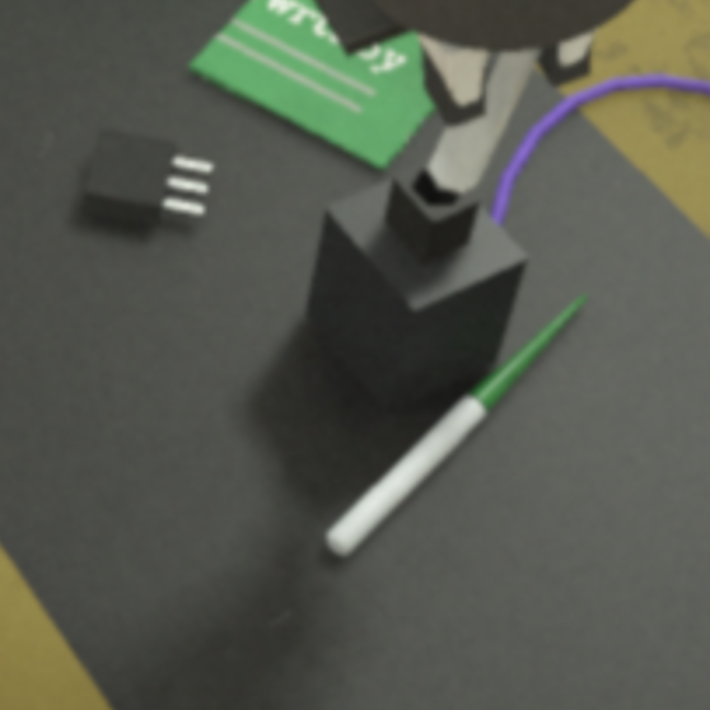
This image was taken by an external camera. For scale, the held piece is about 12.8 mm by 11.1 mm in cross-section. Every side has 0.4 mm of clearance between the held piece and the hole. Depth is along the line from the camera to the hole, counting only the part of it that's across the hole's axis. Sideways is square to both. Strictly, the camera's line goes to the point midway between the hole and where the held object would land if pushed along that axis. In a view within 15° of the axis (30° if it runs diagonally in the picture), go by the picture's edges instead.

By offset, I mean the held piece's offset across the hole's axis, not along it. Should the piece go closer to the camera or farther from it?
Farther
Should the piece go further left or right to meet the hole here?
left
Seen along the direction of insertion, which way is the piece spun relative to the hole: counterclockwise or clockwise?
It's spun clockwise.
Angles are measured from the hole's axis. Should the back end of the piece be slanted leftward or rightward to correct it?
It should be slanted leftward.
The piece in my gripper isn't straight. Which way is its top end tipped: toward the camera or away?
Away from the camera.
